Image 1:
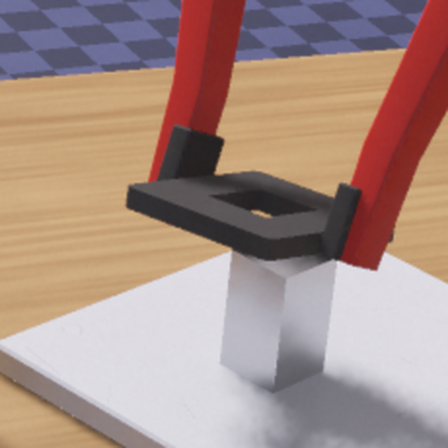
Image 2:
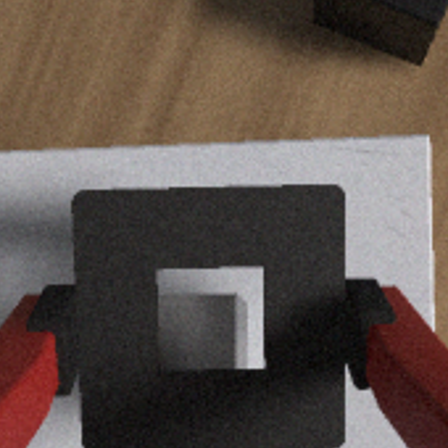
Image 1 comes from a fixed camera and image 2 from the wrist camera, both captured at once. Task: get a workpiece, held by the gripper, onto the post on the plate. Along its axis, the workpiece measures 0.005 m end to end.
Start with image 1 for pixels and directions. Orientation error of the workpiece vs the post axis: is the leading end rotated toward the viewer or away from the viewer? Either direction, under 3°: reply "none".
Toward

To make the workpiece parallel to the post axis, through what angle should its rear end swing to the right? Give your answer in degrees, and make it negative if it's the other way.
-2

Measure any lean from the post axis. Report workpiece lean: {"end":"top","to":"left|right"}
{"end":"top","to":"right"}

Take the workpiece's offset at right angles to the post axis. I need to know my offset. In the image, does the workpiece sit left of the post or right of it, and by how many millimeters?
Left of it, 6 mm

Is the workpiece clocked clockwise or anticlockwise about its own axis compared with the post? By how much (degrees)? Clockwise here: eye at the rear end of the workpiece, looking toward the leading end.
0°
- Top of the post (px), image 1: [284, 253]
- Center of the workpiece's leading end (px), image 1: [260, 225]
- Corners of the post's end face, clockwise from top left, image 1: [231, 249], [283, 229], [337, 257], [286, 278]
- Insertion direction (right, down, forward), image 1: [-0.16, 0.88, 0.45]
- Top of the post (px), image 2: [188, 341]
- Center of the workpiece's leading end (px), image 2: [211, 317]
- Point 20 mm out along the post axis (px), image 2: [169, 340]
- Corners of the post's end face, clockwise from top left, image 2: [140, 295], [235, 293], [236, 389], [141, 390]
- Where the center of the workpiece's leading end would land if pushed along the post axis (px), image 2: [215, 319]
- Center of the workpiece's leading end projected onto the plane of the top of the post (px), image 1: [257, 250]

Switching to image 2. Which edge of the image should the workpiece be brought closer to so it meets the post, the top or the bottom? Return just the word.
bottom

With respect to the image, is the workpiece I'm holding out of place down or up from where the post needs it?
up
